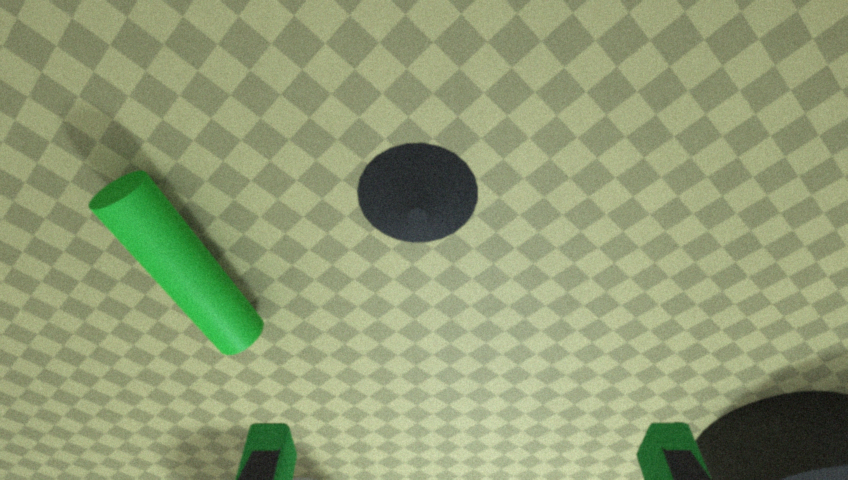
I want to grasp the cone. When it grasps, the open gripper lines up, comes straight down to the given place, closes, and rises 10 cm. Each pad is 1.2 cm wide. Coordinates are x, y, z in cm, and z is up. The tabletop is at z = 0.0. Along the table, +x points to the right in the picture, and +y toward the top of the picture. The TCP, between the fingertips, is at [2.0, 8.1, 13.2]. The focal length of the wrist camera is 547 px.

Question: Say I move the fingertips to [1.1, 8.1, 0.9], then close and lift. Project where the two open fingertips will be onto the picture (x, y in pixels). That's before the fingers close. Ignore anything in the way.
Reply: [327, 167] and [528, 167]

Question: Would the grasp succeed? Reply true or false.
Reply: false
